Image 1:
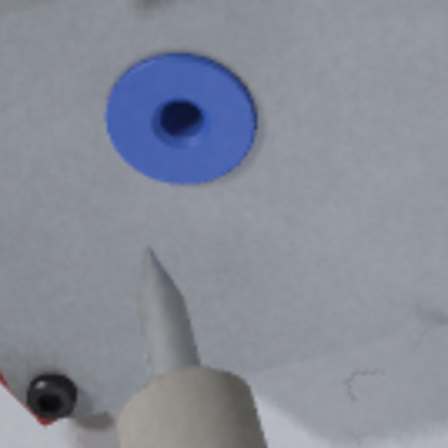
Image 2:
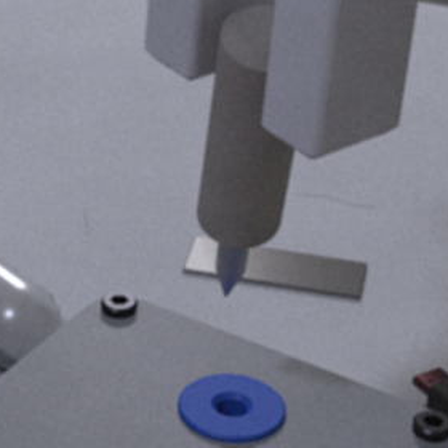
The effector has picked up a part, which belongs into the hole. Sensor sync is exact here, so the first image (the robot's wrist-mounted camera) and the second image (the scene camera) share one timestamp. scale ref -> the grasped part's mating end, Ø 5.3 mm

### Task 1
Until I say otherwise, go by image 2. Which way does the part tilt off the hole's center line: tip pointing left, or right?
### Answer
left
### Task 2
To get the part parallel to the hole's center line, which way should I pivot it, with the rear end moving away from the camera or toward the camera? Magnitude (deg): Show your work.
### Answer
If it were straight, the part would be seen about 57° from end-on
It's seen about 37° from end-on
Its rear end leans 57 - 37 = 20° toward the camera, so its tip points away from the camera
Answer: away, 20°
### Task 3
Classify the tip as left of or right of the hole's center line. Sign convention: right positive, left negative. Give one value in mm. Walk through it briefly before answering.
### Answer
Tip at (226, 294), hole at (232, 404)
Gap along the axis ≈ 22.7 mm
Pushed straight in, it lands at (216, 404)
Its miss has a component of 15.1 px left
Scale that way ≈ 5.73 px/mm
Offset = 15.1 / 5.73 = 2.6 mm
Answer: -2.6
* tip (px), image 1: (147, 250)
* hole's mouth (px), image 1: (180, 123)
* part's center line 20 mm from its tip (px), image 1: (182, 400)
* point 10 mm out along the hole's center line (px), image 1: (172, 168)
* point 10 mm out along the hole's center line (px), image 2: (236, 356)
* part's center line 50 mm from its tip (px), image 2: (258, 94)
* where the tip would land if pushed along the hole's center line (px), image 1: (170, 139)
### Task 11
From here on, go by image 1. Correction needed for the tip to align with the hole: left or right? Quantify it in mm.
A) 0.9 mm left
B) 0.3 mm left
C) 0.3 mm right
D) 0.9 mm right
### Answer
D
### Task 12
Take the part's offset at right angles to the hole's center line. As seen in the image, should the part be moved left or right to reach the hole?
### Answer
Right
